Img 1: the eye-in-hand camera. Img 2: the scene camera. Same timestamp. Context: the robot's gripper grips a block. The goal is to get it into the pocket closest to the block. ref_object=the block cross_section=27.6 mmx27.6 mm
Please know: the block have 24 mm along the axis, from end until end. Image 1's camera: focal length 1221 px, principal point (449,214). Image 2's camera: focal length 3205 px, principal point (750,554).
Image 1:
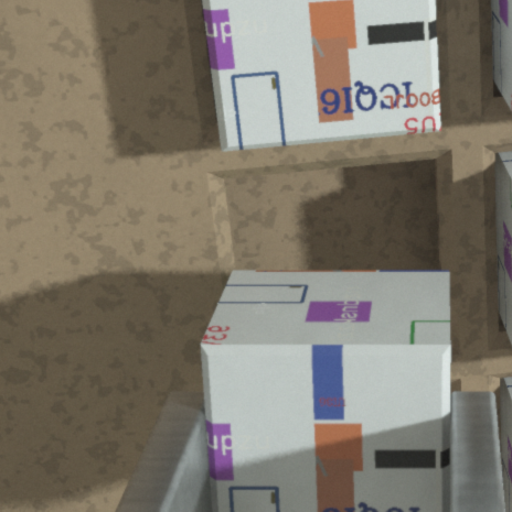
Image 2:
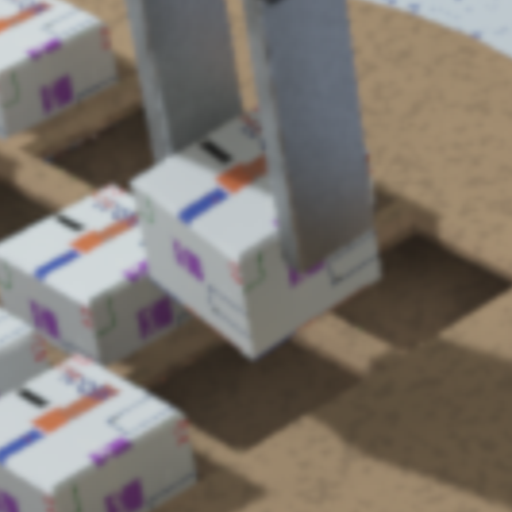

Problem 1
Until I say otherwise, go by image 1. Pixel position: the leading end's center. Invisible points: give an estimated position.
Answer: (344,364)
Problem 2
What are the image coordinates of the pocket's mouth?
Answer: (340,268)
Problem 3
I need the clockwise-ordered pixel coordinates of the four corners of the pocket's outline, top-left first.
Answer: (223,184), (438,163), (446,344), (247,367)
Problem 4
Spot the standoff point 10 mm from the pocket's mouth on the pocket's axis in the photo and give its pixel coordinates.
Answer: (345,302)
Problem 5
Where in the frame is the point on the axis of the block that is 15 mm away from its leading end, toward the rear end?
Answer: (335,419)
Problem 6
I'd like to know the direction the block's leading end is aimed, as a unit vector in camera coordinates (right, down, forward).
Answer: [-0.01, -0.33, 0.94]
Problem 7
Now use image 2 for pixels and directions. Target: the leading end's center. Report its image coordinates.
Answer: (266,281)
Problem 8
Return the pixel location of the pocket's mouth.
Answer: (249,374)
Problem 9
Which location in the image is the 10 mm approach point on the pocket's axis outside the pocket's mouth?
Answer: (241,326)
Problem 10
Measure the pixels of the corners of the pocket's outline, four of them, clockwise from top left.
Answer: (128,381), (258,306), (370,367), (241,446)
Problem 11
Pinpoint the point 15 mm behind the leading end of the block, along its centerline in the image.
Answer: (255,217)
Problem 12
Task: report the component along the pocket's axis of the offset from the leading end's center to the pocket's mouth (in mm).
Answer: 17 mm
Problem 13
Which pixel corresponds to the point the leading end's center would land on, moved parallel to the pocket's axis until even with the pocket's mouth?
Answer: (278,362)
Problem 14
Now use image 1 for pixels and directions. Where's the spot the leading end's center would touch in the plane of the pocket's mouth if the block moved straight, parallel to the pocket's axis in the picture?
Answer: (335,302)
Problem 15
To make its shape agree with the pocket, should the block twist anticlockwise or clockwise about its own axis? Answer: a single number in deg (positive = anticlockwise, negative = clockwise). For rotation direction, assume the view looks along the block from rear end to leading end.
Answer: 3
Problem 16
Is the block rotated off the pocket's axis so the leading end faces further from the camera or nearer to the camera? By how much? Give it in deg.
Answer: Further, 7°
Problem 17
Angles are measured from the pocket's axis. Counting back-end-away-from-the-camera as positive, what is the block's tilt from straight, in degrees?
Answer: -7 degrees
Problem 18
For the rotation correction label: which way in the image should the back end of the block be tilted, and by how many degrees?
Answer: Right, 8°
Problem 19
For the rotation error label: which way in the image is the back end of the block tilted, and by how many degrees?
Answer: Left, 8°
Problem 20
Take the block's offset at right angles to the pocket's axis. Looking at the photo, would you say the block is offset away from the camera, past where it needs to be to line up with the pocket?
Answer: Yes
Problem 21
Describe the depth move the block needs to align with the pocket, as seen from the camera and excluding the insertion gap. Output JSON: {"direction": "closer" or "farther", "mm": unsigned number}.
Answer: {"direction": "closer", "mm": 6}
